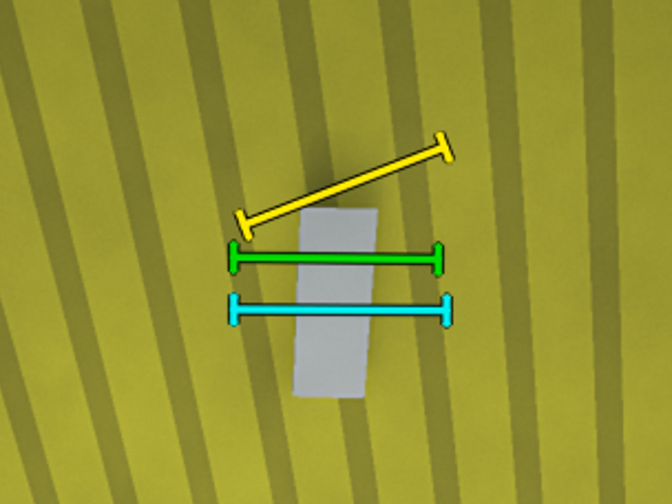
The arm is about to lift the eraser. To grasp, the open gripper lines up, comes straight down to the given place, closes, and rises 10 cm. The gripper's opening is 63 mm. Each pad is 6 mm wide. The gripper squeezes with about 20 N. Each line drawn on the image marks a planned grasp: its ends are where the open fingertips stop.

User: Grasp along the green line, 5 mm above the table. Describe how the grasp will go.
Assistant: It's held firmly, and lifts cleanly.
